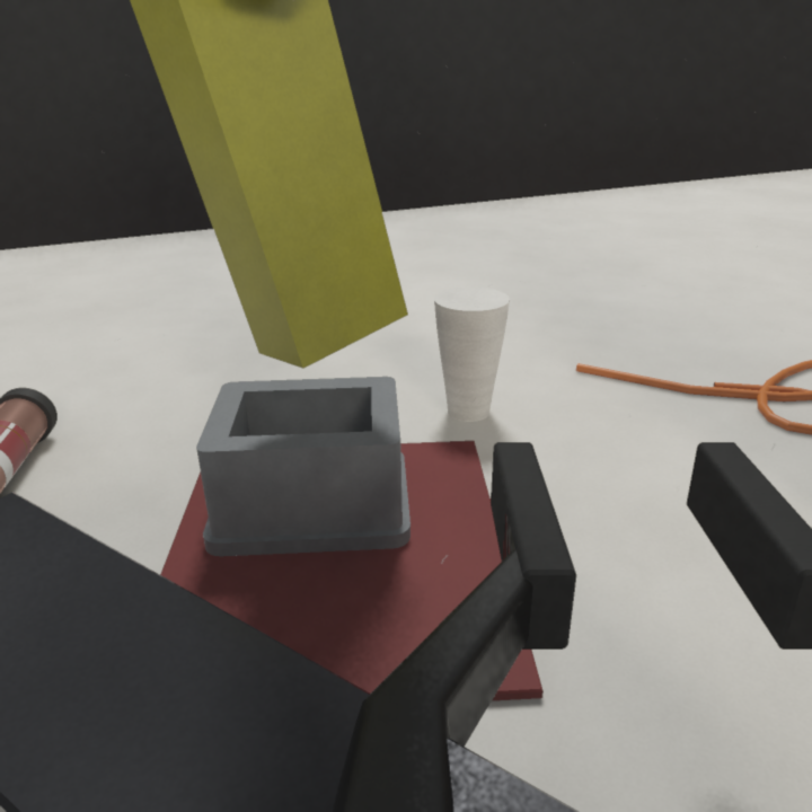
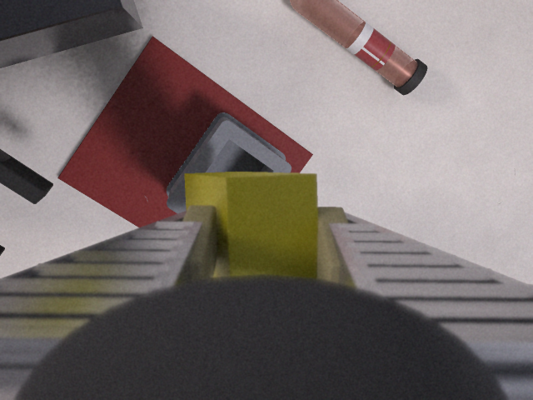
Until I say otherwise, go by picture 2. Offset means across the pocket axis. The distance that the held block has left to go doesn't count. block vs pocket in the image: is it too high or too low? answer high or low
low
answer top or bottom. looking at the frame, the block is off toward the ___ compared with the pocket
bottom
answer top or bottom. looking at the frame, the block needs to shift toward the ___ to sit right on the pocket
top
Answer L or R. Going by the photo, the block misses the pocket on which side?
L
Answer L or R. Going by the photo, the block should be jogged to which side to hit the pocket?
R
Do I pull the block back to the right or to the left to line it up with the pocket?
right
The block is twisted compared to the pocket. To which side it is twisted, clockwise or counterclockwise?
Counterclockwise
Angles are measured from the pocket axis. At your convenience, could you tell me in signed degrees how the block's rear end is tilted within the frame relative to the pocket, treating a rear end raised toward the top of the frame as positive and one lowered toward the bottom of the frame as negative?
+10°
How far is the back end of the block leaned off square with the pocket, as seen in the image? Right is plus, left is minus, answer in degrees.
8°
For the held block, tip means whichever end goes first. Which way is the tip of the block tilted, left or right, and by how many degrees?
Left, 8 degrees
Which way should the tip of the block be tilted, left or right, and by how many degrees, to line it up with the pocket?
Right, 8 degrees
